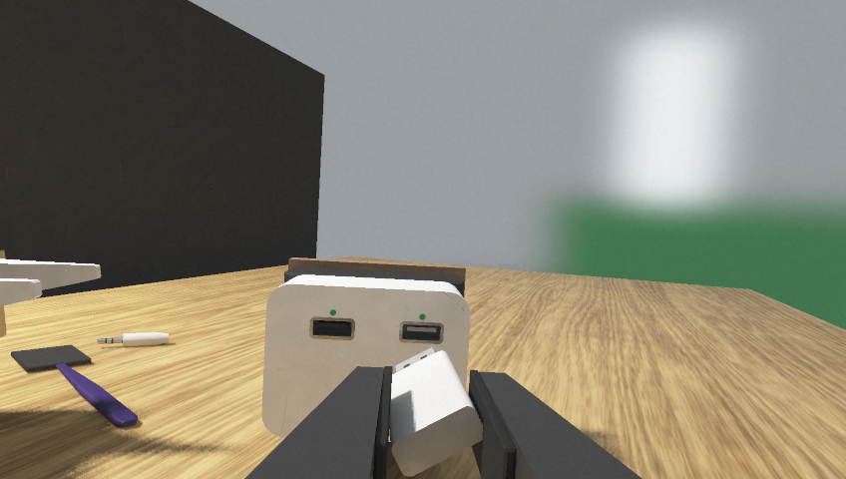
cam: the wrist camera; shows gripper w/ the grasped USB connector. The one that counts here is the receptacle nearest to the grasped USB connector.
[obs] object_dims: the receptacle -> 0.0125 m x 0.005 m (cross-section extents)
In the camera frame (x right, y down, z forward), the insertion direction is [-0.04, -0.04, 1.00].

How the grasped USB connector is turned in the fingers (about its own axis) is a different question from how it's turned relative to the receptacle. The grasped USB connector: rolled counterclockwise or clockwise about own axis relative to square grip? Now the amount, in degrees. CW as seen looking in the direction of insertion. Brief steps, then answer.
Across its leading end, its midline runs from (398, 372) to (435, 353)
Square in the fingers, that would run from (396, 362) to (438, 363)
So it's rolled about 29° counterclockwise
So: 29° counterclockwise
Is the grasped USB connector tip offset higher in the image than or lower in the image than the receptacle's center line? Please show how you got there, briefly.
Leading end at (417, 363), receptacle at (421, 332)
Gap along the axis ≈ 22.5 mm
Pushed straight in, it lands at (415, 344)
Its miss has a component of 11.6 px toward the bottom of the picture
Scale that way ≈ 3.03 px/mm
Offset = 11.6 / 3.03 = 3.8 mm
So: Lower
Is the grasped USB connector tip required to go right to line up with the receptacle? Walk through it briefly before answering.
Leading end at (417, 363), receptacle at (421, 332)
Gap along the axis ≈ 22.5 mm
Pushed straight in, it lands at (415, 344)
Its miss has a component of 6.0 px left
Scale that way ≈ 3.06 px/mm
Offset = 6.0 / 3.06 = 2.0 mm
So: Yes
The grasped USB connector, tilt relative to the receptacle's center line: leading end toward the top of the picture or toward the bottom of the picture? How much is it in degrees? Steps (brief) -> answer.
Leading end at (417, 363)
50 mm back along its center line: (436, 433)
If it were straight, that would be at (423, 432)
The difference has a component of 0.8 px toward the bottom of the picture
At about 5.03 px/mm, that's 0.8 / 5.03 = 0.2 mm
Its back end leans asin(0.2 / 50) = 0° that way
So: 0°
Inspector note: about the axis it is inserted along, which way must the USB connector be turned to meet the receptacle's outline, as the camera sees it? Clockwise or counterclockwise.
clockwise
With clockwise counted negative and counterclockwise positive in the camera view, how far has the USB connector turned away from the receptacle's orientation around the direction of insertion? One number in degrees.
+29°
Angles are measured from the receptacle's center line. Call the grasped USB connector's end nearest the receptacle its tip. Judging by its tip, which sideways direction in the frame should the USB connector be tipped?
Right
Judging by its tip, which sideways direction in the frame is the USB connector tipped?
Left
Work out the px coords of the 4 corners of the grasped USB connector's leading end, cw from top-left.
(394, 365), (432, 346), (439, 360), (401, 379)
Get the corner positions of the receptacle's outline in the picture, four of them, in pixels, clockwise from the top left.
(402, 324), (440, 326), (440, 341), (402, 339)
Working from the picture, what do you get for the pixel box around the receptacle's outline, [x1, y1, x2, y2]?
[402, 324, 440, 341]
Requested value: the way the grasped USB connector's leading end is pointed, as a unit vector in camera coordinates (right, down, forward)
[-0.09, -0.05, 1.00]
